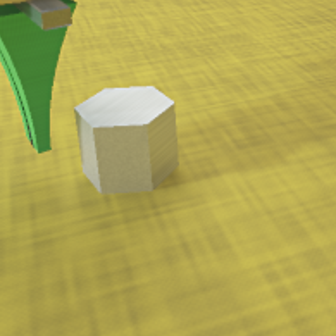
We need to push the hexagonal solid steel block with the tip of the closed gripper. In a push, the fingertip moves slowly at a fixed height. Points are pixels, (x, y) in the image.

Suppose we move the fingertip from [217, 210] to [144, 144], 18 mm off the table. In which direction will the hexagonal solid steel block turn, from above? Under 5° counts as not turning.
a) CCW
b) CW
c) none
c
